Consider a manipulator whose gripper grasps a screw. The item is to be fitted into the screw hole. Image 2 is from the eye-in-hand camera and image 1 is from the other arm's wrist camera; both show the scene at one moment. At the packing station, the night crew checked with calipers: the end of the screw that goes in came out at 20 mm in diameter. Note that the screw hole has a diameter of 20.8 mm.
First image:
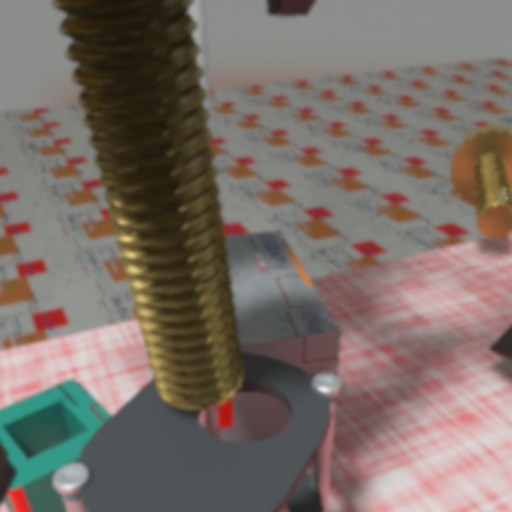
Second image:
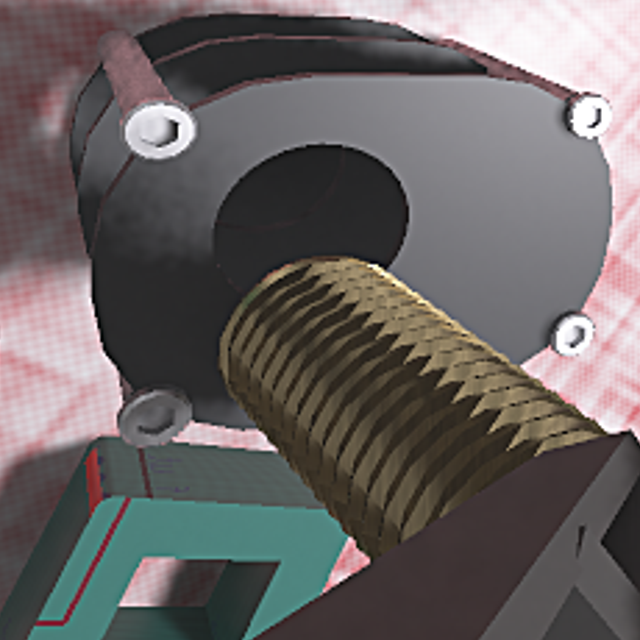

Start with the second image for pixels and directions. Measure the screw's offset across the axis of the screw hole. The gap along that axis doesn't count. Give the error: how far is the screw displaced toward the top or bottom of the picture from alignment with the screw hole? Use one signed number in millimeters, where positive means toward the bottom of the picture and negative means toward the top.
+11 mm
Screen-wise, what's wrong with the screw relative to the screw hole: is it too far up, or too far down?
It's too far down on the screen.
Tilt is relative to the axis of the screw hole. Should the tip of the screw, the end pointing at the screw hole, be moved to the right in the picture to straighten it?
Yes
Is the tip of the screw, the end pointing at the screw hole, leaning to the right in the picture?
No
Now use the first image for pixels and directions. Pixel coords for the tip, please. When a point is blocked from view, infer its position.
(200, 381)
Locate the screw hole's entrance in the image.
(244, 410)
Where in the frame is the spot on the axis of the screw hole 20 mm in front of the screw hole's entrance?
(242, 333)
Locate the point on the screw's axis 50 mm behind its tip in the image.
(157, 168)
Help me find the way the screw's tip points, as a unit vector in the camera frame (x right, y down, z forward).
[0.07, 0.72, 0.69]
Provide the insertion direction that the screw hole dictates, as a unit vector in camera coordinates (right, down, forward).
[0.01, 0.80, 0.60]
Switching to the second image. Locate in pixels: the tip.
(312, 331)
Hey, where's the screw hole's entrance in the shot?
(316, 227)
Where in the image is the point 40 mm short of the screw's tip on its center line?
(478, 483)
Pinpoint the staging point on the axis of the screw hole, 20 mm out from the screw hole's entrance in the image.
(360, 283)
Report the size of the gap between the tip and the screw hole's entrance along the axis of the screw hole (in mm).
4 mm
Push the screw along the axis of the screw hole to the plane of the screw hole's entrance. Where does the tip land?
(305, 320)
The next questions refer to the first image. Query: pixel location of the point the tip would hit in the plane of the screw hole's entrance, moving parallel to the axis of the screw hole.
(201, 394)
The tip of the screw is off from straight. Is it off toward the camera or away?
away
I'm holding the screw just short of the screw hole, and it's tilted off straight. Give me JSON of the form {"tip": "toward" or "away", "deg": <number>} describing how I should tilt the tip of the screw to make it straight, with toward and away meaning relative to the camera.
{"tip": "toward", "deg": 7}
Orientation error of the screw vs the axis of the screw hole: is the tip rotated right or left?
right
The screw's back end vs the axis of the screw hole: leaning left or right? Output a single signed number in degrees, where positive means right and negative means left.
-4
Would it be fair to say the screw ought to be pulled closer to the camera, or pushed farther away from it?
pulled
